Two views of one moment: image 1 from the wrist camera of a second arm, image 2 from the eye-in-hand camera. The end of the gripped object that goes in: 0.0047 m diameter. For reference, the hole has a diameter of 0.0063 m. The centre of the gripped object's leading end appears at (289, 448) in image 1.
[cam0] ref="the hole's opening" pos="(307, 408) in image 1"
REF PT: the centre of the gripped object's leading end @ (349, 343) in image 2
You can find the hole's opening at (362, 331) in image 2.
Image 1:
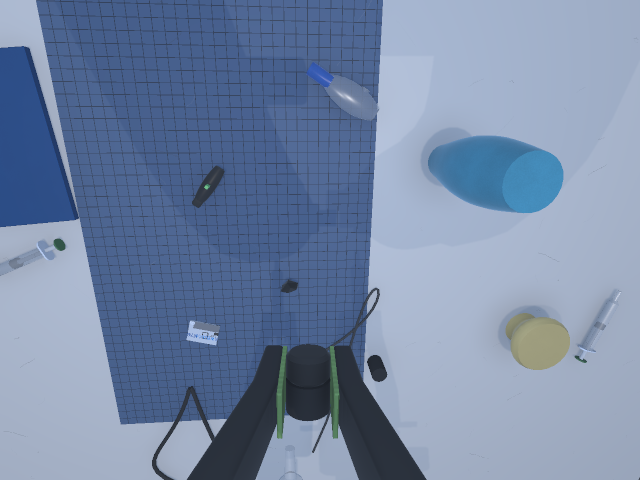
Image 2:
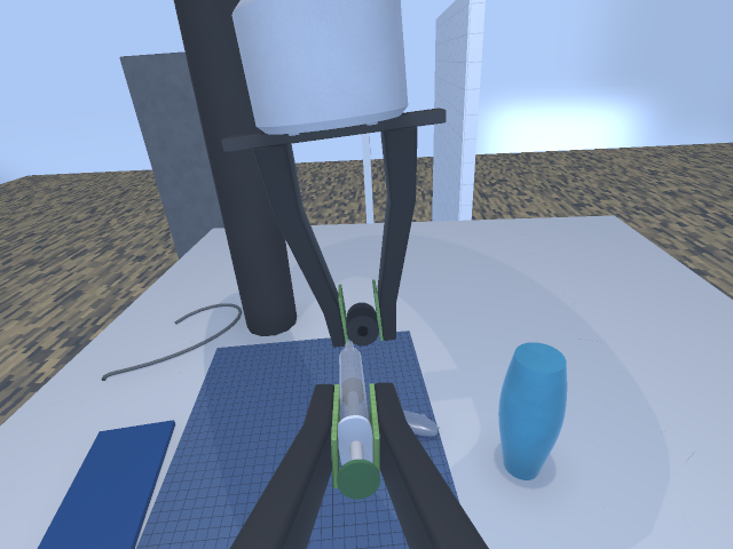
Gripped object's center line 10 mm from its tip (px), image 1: (290, 471)
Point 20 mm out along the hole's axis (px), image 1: (307, 455)
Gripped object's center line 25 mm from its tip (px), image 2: (350, 367)
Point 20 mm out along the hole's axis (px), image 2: (363, 346)
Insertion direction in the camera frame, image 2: [-0.03, -0.25, 0.97]
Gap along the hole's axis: 16.2 mm
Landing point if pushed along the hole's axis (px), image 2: (349, 331)
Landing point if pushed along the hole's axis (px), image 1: (289, 410)
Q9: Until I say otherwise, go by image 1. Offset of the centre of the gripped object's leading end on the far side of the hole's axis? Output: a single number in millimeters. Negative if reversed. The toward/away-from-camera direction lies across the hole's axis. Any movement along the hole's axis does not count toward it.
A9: -0.8
